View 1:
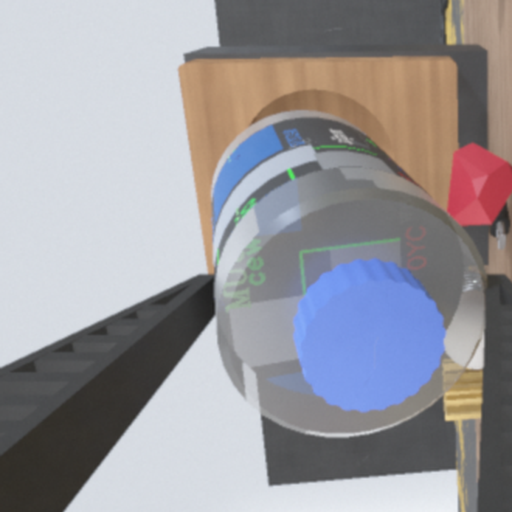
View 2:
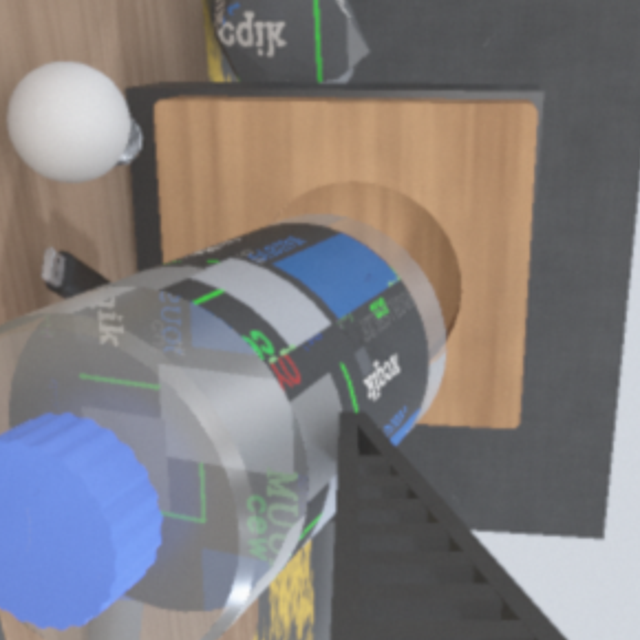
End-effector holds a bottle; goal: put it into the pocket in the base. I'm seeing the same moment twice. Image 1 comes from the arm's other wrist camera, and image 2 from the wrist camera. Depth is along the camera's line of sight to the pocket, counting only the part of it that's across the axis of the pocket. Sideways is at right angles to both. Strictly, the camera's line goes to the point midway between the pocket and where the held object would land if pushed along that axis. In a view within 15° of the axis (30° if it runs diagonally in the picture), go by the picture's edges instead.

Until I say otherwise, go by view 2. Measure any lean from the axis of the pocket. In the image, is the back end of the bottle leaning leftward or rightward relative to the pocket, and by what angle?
Leftward, 13°

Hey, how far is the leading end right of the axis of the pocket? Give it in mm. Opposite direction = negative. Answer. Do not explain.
0.2

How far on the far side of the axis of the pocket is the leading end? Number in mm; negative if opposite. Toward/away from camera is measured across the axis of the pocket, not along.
0.0
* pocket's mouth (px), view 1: (318, 165)
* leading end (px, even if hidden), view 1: (305, 196)
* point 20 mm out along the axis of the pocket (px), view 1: (313, 178)
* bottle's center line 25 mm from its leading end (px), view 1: (315, 217)
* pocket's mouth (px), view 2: (354, 288)
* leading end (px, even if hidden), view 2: (330, 334)
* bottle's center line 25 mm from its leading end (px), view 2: (288, 362)
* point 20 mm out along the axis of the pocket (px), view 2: (345, 306)
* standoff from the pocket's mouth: 46.3 mm
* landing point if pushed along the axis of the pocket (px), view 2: (355, 288)
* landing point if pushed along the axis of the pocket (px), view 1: (318, 165)
